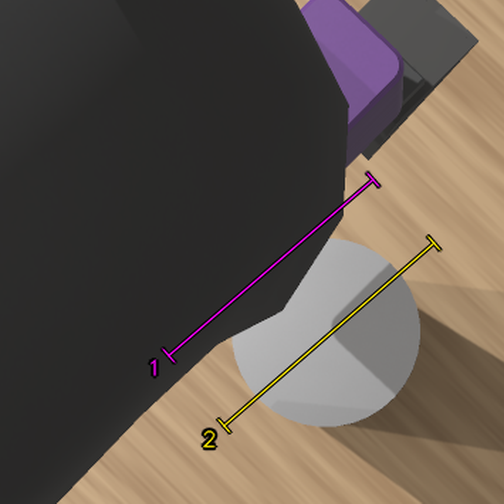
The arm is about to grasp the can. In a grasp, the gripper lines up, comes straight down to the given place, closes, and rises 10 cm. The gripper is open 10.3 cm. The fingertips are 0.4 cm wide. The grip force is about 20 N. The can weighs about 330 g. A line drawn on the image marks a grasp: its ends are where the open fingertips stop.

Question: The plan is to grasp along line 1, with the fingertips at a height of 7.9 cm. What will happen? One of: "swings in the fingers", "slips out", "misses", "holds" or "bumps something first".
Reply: slips out
